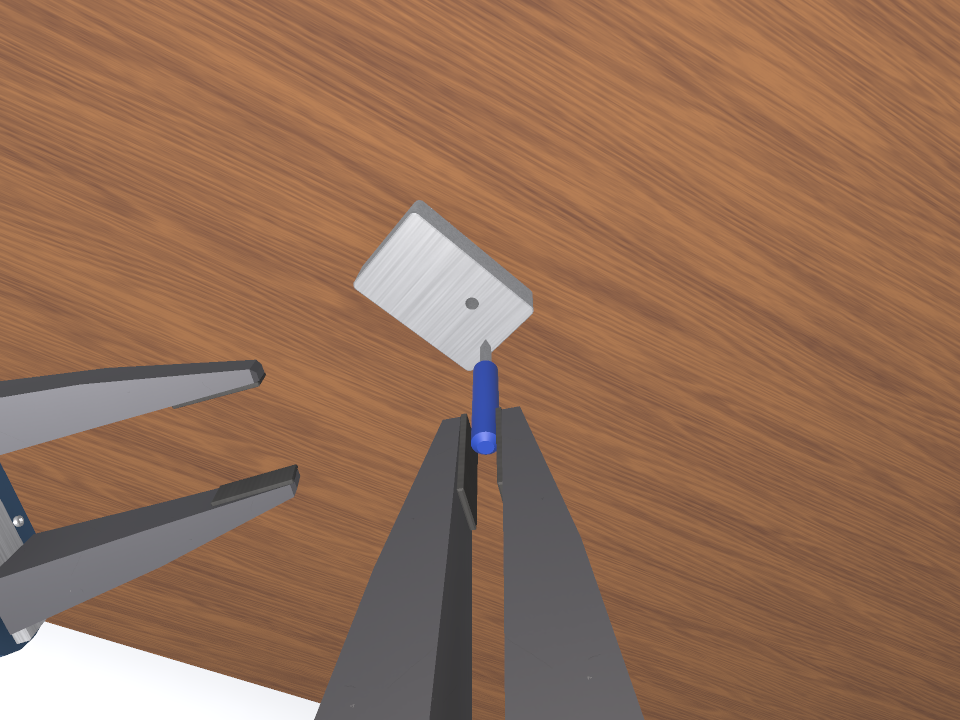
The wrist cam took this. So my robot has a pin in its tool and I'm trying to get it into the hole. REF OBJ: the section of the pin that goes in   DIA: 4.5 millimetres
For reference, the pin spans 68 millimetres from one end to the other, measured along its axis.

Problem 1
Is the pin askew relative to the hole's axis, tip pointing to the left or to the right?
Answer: left

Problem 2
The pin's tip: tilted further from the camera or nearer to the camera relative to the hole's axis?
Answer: further

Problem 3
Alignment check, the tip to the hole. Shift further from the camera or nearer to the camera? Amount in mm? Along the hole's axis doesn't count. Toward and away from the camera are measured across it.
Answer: further, 17.6 mm

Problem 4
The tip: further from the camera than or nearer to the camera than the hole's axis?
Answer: nearer

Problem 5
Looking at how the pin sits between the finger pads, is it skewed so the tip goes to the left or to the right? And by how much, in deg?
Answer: 0 degrees

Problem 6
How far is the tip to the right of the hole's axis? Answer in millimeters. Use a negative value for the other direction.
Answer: +8.0

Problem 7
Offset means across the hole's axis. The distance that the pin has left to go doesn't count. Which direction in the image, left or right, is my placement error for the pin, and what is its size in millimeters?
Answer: Right, 8.0 mm

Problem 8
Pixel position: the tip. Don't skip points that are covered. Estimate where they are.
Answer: [485, 340]

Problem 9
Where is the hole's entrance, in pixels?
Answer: [472, 303]

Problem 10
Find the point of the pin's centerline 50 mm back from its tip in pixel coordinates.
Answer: [485, 412]

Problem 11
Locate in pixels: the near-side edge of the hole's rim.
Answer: [472, 297]

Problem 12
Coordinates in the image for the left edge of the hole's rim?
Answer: [465, 302]

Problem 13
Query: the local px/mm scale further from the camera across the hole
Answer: 1.7

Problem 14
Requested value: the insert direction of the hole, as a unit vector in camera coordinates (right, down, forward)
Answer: [0.05, -0.55, 0.84]

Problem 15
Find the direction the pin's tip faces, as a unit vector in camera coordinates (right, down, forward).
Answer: [0.01, -0.52, 0.85]

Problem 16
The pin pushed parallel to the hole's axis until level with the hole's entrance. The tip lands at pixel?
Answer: [490, 274]

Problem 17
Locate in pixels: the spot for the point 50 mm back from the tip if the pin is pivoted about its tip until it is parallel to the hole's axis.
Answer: [479, 415]
